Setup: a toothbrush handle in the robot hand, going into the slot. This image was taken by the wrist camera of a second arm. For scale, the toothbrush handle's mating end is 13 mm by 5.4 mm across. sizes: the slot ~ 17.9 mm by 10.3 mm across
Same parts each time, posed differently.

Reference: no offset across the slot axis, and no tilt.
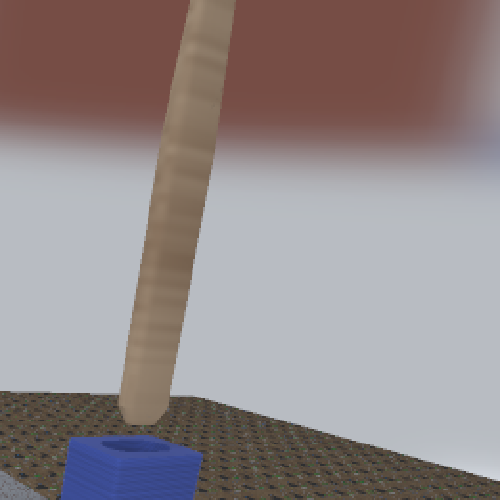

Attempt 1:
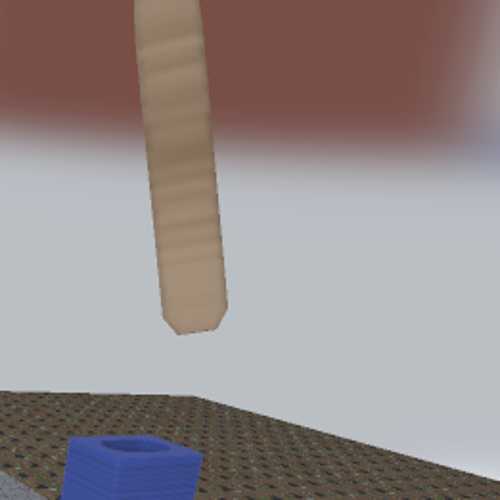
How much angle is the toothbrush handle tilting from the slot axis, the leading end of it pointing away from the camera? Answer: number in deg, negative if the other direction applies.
-5.7

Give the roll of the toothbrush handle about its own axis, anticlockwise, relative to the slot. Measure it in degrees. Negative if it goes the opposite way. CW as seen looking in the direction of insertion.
-42.6

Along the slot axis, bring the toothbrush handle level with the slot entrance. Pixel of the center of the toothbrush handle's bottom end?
(173, 455)

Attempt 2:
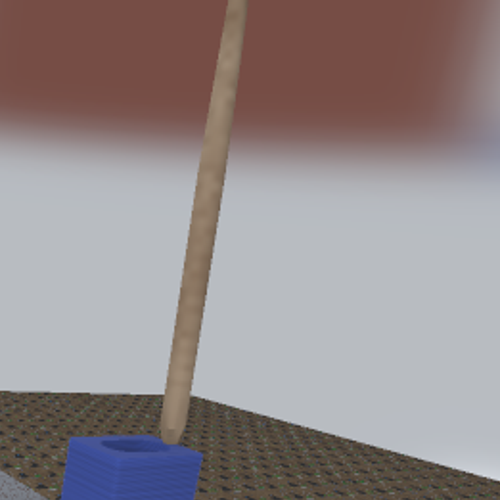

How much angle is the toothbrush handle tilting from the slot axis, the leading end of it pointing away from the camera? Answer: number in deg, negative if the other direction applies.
-1.6

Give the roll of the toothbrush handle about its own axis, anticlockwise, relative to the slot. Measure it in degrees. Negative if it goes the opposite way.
40.3

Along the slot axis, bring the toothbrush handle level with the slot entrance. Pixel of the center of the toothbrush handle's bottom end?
(170, 442)

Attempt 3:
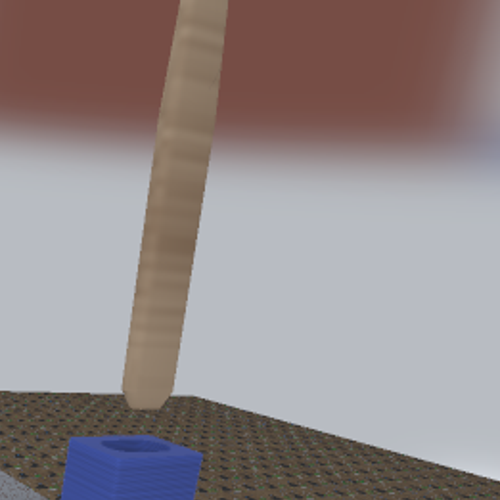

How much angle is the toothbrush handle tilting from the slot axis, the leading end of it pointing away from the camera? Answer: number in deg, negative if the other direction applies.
1.1

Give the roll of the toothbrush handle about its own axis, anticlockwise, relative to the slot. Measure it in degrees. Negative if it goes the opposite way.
-3.6

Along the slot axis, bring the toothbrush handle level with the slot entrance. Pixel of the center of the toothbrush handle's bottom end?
(138, 444)

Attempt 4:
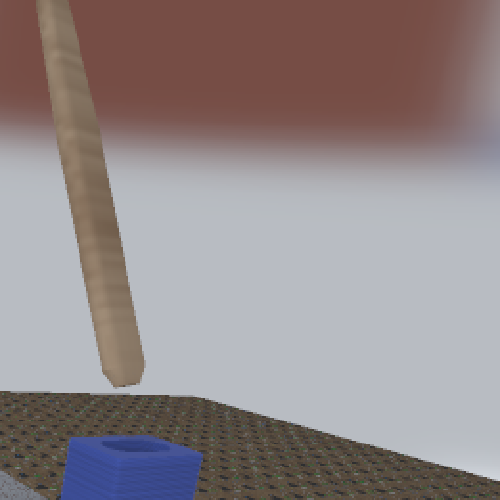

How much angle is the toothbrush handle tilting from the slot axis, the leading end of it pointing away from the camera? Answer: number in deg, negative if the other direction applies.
-10.4

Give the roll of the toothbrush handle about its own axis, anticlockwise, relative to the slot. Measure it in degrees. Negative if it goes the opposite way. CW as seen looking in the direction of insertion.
15.0

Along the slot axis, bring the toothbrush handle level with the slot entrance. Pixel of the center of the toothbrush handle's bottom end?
(118, 440)

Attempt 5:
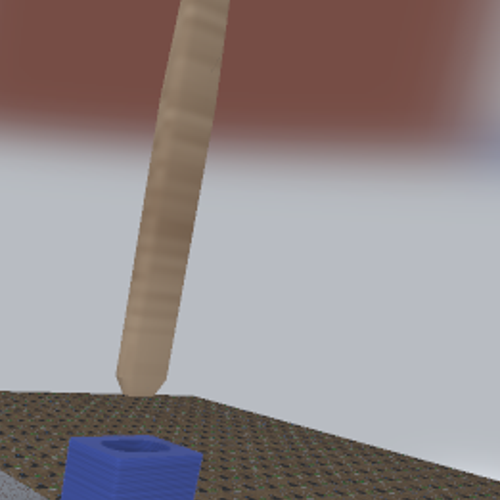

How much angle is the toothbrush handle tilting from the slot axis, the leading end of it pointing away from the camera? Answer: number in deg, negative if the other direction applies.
0.0

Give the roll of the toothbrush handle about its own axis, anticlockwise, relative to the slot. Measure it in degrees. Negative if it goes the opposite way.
0.0

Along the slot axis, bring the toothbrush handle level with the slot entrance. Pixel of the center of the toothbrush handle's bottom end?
(129, 445)

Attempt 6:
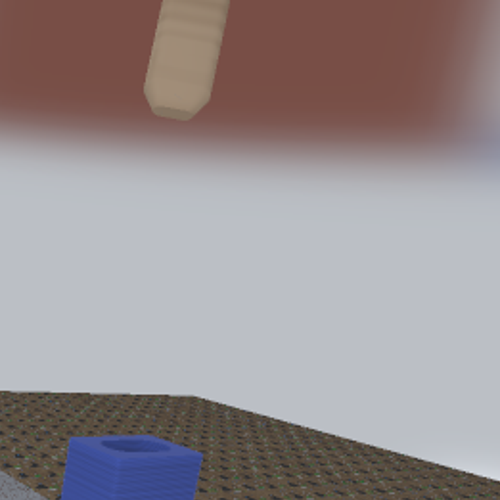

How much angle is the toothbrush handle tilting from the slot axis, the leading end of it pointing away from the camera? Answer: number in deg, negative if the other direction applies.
-20.2

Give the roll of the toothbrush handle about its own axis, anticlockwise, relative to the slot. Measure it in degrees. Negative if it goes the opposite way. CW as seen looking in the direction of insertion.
-34.7

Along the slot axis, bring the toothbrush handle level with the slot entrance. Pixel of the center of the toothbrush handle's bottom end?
(117, 446)

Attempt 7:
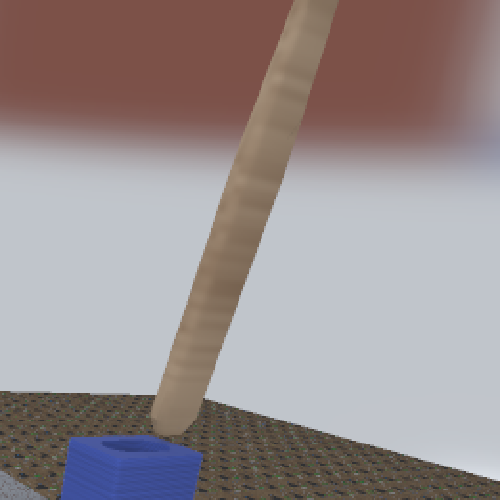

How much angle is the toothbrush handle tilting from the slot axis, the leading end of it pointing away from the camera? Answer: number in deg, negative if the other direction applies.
8.2

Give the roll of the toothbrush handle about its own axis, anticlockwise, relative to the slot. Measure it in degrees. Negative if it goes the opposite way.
1.8

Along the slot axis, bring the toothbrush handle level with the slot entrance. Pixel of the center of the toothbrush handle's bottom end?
(166, 441)
